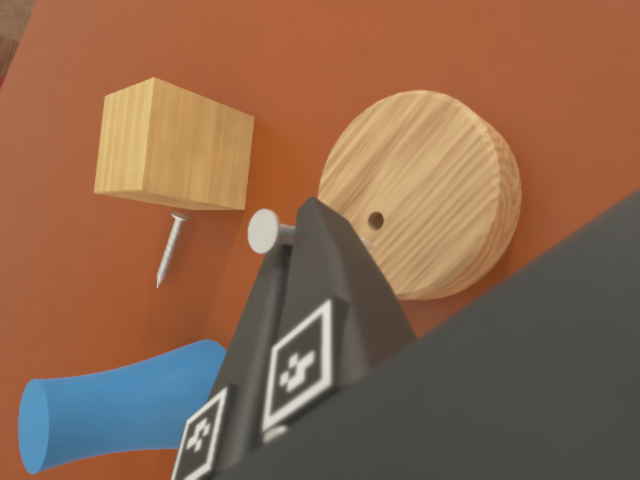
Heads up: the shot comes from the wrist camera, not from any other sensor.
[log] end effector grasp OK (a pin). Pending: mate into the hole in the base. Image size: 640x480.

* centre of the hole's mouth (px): (375, 221)
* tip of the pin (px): (374, 247)
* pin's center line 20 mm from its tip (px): (335, 242)
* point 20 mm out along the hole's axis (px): (339, 212)
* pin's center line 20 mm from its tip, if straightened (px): (335, 242)
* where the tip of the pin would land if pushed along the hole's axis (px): (385, 249)

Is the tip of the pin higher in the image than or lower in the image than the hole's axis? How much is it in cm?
0.9 cm lower

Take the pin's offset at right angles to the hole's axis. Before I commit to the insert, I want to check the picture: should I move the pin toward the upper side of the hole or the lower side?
Move it toward the upper side in the picture.

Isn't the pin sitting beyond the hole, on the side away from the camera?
No

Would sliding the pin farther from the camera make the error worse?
No
